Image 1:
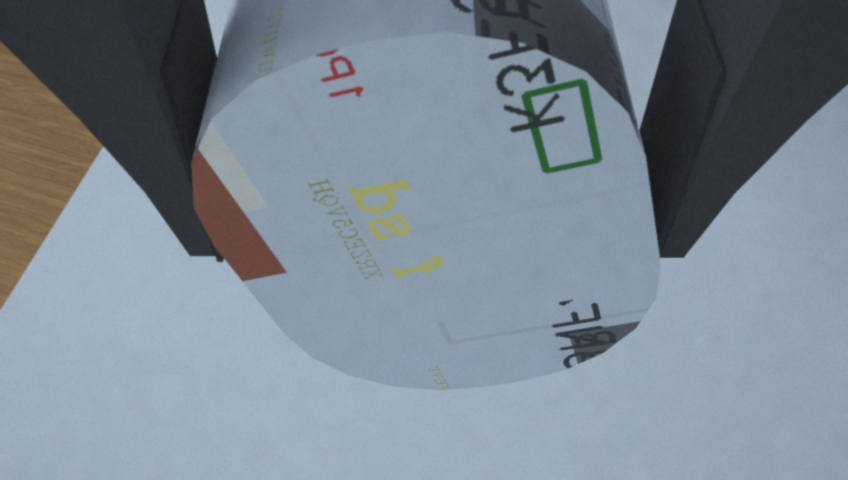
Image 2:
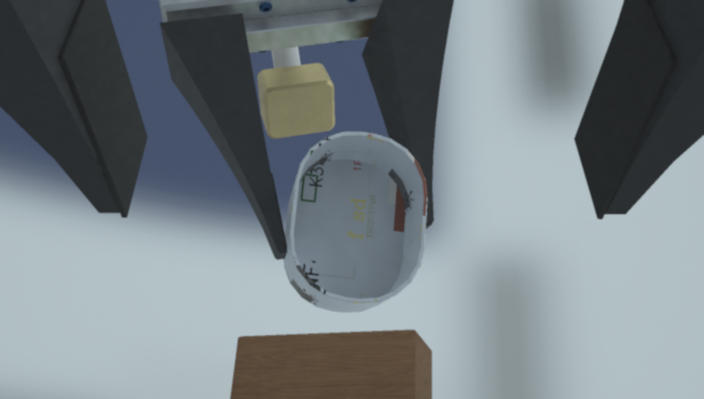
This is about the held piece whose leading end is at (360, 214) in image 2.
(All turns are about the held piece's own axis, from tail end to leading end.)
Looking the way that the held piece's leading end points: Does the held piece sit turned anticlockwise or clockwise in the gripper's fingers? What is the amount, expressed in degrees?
Anticlockwise, 18°

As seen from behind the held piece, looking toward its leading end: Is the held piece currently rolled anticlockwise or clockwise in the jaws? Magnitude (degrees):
Anticlockwise, 18°

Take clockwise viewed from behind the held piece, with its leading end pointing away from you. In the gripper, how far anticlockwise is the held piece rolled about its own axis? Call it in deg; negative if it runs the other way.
+18
